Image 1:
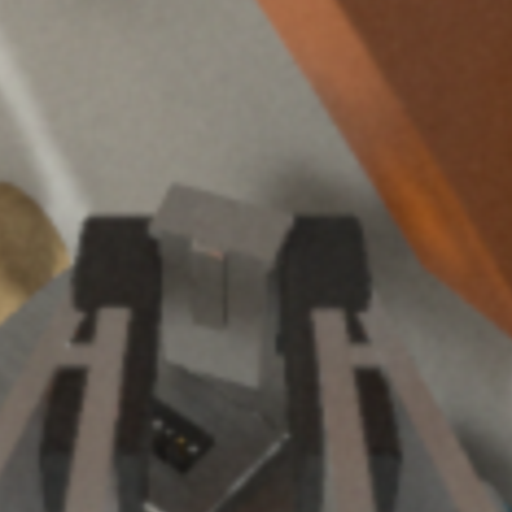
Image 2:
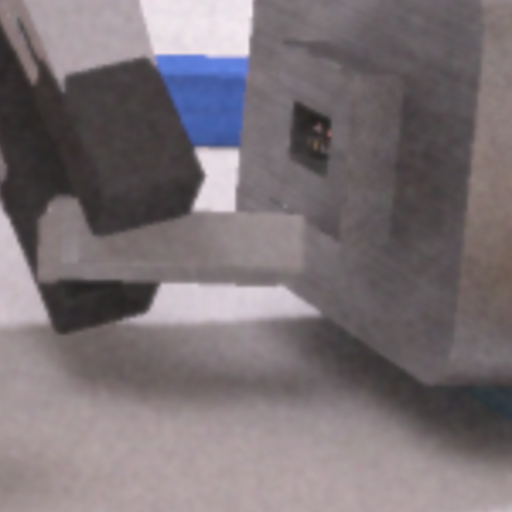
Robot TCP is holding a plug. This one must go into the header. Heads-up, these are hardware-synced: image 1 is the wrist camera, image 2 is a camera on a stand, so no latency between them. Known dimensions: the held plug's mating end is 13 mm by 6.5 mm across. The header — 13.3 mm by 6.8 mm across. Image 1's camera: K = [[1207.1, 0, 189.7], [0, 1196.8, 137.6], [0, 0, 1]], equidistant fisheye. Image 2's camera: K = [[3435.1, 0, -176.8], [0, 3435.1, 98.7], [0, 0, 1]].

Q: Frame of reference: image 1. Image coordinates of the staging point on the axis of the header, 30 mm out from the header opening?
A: (132, 276)
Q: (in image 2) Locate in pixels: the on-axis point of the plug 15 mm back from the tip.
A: (159, 245)
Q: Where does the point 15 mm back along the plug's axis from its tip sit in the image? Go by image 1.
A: (221, 287)
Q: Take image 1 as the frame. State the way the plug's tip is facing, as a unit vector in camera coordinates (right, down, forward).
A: [0.02, 0.70, 0.72]
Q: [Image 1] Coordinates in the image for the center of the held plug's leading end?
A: (220, 356)
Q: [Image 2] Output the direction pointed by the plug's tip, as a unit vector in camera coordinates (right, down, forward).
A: [0.99, 0.05, 0.11]
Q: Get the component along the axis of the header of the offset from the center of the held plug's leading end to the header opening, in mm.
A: 1.4
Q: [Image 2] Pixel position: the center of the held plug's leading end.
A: (290, 251)
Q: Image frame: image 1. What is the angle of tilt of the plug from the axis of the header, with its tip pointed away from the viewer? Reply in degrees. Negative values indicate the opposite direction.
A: 4
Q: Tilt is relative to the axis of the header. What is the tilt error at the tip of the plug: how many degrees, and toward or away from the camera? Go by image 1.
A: 4° away from the camera
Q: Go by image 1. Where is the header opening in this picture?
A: (162, 430)
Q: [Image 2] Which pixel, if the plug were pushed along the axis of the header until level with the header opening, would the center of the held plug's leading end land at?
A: (302, 252)
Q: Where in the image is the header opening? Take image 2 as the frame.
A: (309, 139)
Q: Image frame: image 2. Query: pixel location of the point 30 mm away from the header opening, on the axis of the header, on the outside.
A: (50, 128)
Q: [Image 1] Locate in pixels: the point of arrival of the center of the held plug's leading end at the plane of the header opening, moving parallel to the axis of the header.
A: (221, 362)
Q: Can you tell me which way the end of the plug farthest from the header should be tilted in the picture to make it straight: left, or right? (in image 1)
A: Left
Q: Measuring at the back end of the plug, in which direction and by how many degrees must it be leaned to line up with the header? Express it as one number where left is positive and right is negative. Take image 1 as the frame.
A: +4°
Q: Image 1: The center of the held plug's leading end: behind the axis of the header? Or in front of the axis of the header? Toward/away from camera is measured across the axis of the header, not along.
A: Behind
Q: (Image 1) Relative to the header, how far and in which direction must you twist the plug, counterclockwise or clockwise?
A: Twist it 20° clockwise.
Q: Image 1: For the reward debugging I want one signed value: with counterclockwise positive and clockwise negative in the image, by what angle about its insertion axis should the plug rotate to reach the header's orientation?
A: -20°
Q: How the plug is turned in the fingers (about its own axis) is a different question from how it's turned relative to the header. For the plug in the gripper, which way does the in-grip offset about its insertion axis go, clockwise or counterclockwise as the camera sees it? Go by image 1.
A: clockwise
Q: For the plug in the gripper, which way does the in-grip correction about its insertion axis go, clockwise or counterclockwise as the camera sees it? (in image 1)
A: counterclockwise
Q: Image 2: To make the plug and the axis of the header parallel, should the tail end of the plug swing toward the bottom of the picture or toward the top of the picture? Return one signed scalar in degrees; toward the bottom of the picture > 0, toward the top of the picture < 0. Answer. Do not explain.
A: 1
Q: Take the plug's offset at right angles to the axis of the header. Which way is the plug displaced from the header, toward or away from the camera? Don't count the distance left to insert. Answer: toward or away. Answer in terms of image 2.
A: away
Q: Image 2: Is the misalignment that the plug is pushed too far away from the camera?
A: Yes
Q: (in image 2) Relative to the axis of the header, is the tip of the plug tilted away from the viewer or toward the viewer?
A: Toward
